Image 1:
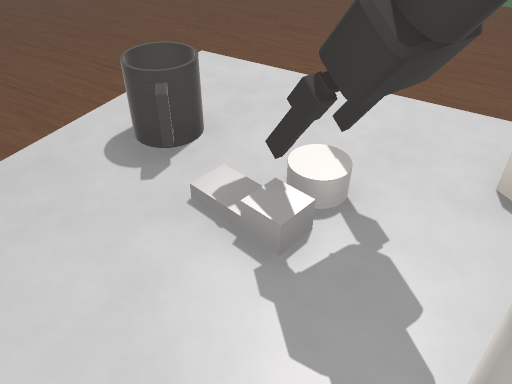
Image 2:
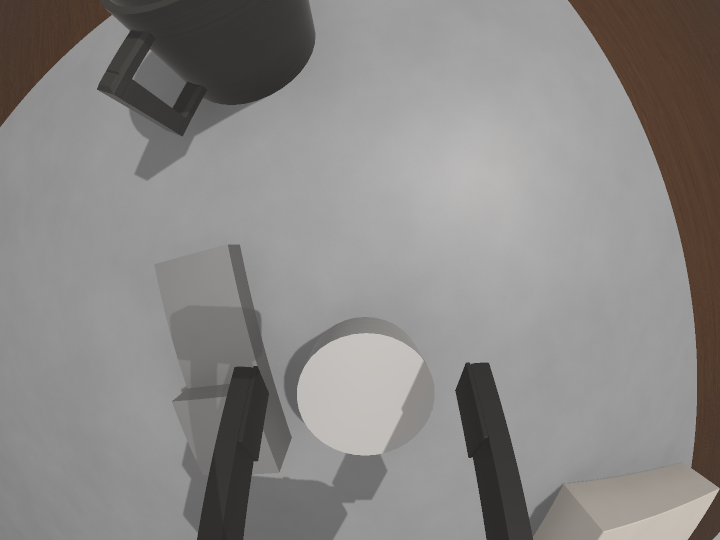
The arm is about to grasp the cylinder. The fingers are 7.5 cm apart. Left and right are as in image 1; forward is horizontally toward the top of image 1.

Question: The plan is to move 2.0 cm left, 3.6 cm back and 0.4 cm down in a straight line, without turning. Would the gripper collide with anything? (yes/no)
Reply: no
